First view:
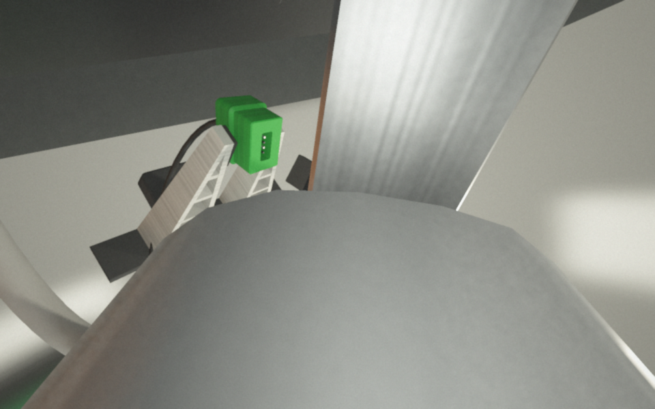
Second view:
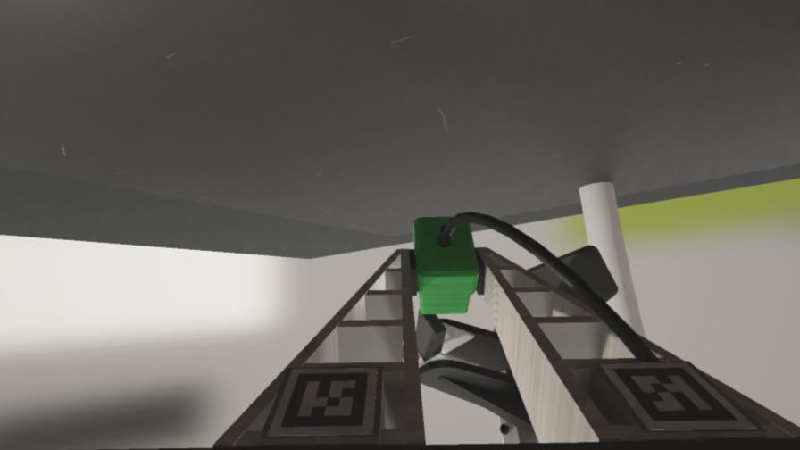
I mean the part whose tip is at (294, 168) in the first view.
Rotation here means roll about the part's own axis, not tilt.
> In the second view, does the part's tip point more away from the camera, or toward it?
toward
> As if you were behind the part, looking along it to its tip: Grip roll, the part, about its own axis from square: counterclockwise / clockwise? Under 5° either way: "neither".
clockwise
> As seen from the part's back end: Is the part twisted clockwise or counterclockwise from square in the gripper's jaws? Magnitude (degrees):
clockwise, 30°
